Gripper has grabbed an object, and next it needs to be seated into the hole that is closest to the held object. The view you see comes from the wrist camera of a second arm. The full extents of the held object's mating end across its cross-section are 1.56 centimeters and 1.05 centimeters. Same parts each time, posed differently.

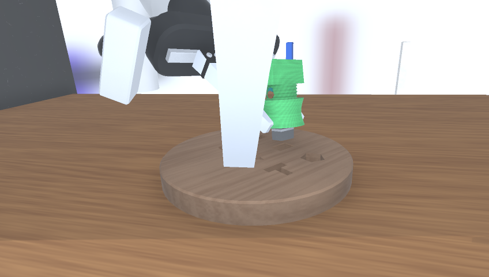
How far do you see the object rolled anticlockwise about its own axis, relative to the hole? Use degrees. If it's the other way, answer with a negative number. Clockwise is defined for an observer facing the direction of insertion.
5

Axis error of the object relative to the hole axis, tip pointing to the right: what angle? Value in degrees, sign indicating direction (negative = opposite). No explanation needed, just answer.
2

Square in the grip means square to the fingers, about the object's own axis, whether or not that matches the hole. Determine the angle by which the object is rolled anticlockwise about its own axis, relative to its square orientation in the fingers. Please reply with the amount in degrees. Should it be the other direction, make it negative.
0

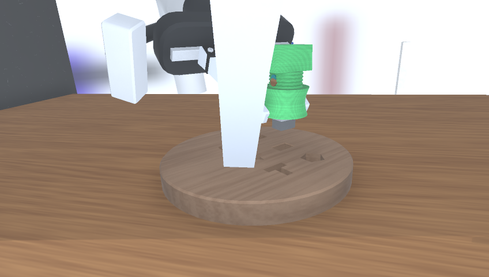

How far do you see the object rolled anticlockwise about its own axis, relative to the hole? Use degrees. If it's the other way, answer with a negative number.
0

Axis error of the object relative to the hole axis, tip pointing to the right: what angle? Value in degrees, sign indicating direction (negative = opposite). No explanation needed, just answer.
-3

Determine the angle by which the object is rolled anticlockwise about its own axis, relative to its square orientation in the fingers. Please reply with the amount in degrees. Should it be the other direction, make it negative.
7

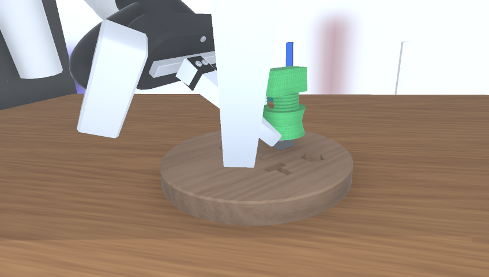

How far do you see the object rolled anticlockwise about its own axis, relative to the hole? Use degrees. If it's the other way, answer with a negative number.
0

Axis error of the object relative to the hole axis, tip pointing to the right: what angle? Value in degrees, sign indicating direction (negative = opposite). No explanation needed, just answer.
0

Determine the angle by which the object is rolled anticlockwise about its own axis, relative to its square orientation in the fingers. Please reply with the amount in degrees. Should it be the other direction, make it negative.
-25

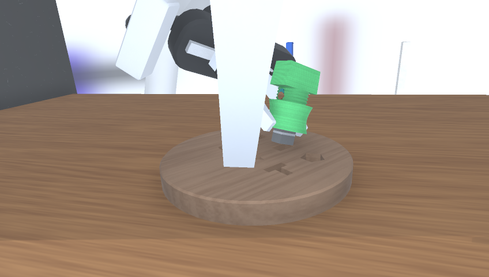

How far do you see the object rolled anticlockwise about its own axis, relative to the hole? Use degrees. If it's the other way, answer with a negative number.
-1

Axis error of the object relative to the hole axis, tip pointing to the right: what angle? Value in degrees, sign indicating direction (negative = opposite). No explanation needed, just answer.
-12

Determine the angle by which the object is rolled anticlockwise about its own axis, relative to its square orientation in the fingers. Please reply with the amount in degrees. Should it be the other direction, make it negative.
-1

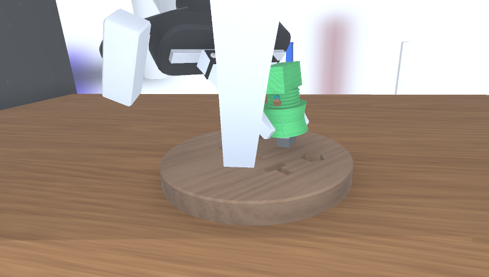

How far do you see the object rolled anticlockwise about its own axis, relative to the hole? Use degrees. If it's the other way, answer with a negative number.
23

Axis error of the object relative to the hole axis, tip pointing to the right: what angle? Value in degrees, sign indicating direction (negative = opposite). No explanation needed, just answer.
4

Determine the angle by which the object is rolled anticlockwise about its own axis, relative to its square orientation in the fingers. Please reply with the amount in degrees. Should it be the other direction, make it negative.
23

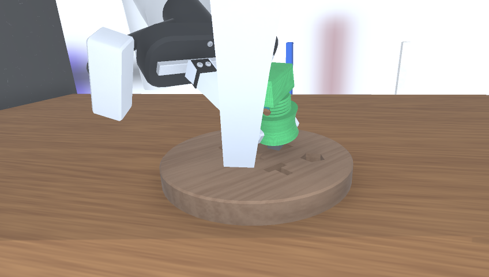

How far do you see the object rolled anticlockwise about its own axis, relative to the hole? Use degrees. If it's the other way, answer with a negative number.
21

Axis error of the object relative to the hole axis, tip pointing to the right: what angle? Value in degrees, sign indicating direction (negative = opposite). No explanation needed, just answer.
3

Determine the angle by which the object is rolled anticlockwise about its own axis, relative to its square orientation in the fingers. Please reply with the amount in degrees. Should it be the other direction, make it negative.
22

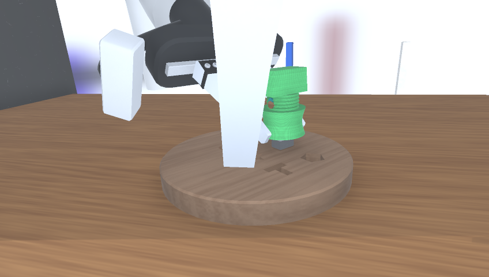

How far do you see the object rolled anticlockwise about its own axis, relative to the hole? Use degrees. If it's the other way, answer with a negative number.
0

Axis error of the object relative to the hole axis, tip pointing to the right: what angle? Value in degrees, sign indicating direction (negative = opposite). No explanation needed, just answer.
0

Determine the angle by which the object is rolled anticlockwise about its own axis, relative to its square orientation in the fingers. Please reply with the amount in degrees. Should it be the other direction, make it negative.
0

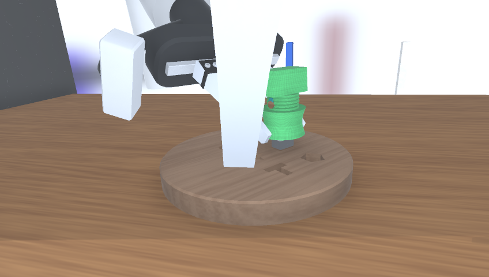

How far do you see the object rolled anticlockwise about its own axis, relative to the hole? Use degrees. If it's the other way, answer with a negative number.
0

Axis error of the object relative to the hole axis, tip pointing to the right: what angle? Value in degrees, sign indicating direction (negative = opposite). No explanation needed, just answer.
0

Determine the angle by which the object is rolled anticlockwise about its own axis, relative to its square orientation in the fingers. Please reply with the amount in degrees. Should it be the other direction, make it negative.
0
